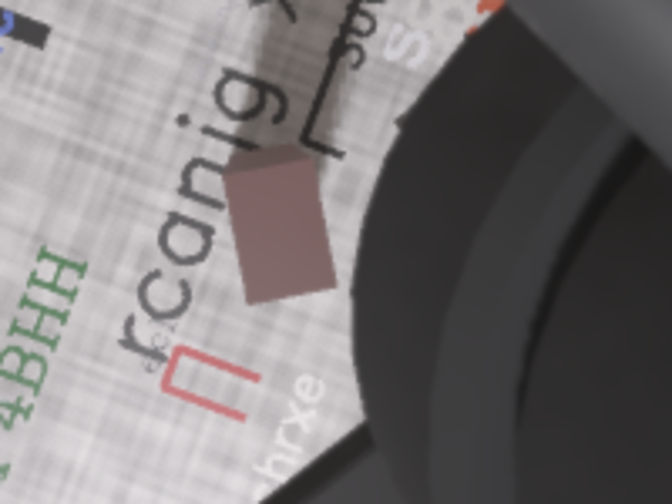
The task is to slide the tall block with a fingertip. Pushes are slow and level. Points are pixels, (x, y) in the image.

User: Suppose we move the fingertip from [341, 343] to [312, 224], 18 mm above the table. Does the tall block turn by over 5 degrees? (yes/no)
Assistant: yes
